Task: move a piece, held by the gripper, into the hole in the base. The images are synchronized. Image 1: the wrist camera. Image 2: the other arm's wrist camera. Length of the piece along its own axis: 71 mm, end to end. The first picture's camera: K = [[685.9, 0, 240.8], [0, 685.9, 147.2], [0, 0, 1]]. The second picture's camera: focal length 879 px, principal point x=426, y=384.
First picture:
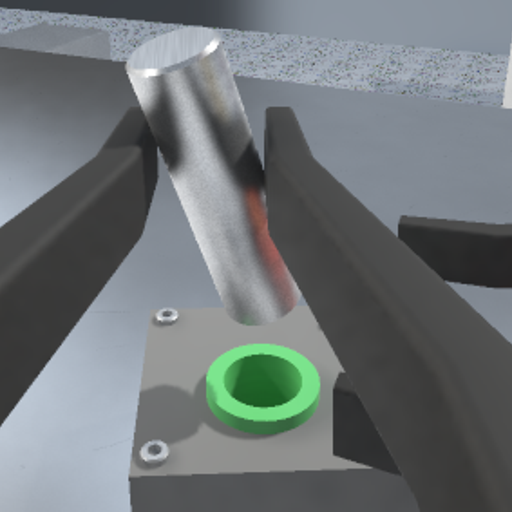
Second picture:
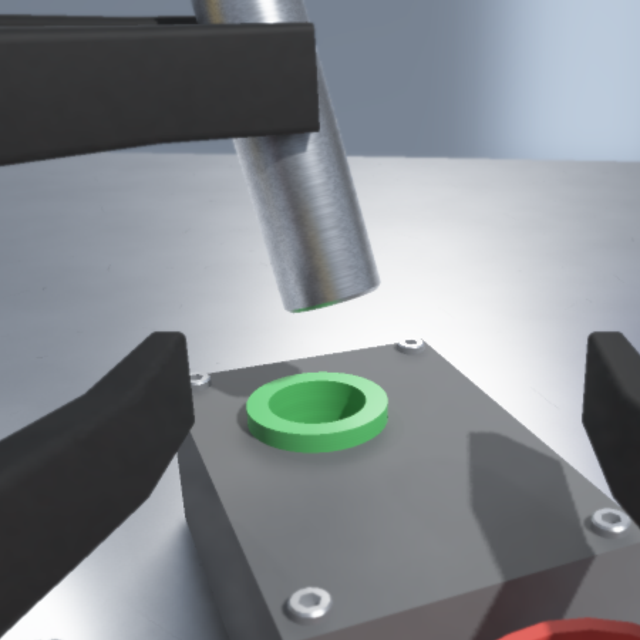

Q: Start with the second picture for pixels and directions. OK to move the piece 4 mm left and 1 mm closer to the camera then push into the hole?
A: Not yet. Tilt the piece's rear end 14 deg right and 14 deg closer to the camera, pivoting on its tip. Then make that move, and slide it straight in.
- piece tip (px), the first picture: x=263, y=297
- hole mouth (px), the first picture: x=262, y=379
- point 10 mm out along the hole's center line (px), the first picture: x=263, y=347
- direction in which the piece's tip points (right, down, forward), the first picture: [0.28, 0.82, 0.50]
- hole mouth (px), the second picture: x=317, y=401
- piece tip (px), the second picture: x=334, y=299
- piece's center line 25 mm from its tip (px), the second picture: x=298, y=175
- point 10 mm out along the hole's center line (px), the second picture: x=315, y=357
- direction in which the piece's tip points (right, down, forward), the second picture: [0.25, 0.94, 0.22]
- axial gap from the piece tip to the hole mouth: 22 mm
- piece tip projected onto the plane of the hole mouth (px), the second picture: x=337, y=397
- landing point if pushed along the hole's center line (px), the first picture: x=262, y=368
